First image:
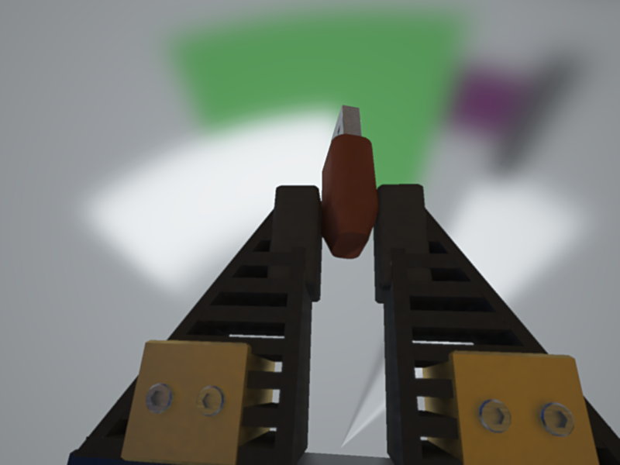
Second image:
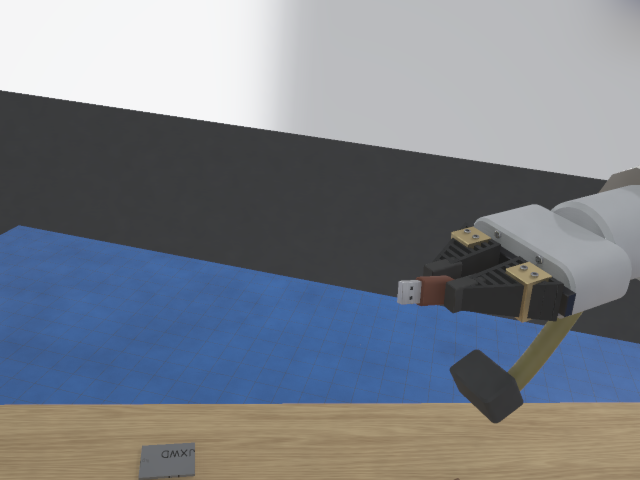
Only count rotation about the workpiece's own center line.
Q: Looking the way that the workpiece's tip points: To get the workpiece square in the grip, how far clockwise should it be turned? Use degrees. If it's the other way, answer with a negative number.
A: -16
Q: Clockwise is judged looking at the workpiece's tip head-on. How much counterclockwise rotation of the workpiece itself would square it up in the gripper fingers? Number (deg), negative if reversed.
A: -16
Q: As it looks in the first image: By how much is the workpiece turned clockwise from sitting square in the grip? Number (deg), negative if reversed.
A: +16
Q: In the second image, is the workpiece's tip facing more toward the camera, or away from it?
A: toward
